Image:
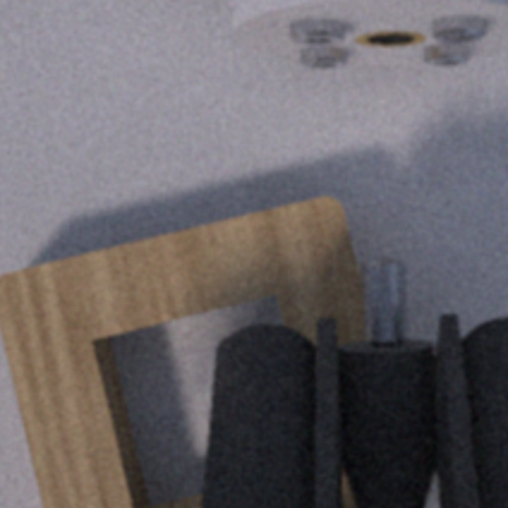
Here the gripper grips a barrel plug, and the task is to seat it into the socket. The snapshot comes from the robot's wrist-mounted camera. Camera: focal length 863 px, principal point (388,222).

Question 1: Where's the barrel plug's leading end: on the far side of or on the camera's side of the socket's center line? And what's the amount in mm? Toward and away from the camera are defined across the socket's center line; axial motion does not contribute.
far side, 1.4 mm
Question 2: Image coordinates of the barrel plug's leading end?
(384,257)
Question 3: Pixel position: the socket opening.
(390,39)
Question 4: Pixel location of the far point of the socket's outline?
(390,44)
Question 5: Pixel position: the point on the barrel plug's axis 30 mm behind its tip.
(390,497)
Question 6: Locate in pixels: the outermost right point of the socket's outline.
(415,38)
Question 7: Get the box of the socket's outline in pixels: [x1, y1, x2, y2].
[365, 33, 415, 44]
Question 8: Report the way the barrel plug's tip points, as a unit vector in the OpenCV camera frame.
[-0.03, -1.00, 0.01]
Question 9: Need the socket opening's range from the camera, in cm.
11.0 cm
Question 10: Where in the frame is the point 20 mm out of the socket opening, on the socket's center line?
(395,200)
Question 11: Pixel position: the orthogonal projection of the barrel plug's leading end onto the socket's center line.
(396,257)
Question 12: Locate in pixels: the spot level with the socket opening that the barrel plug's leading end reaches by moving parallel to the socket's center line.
(378,42)
